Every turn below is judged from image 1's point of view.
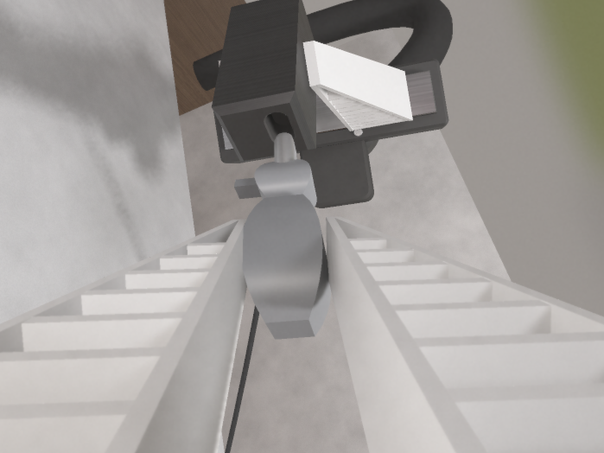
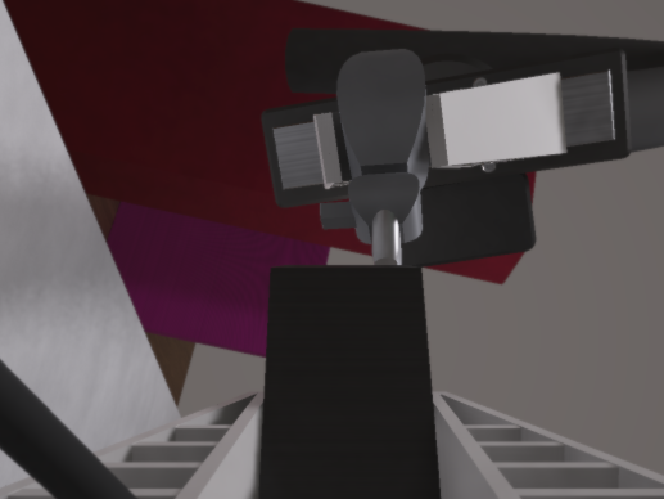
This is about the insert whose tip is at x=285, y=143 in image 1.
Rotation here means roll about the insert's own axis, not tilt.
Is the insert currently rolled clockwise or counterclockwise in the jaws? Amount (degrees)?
8° counterclockwise
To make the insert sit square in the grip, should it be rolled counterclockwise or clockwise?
Clockwise
